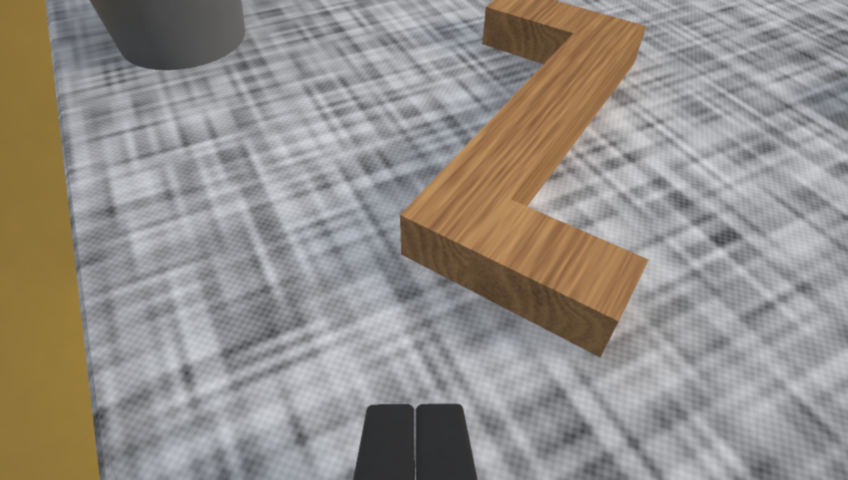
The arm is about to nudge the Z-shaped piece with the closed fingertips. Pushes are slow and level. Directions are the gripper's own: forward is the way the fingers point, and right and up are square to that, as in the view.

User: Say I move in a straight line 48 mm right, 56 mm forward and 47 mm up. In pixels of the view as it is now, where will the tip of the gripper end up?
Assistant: (575, 213)

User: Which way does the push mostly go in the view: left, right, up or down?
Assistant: up

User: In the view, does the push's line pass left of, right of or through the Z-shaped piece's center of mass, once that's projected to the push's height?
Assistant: Right of it

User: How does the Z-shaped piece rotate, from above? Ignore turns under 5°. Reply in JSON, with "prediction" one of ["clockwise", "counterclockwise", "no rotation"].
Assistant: {"prediction": "counterclockwise"}

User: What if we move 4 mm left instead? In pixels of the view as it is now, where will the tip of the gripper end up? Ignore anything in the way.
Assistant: (397, 464)

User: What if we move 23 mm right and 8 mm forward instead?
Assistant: (516, 442)
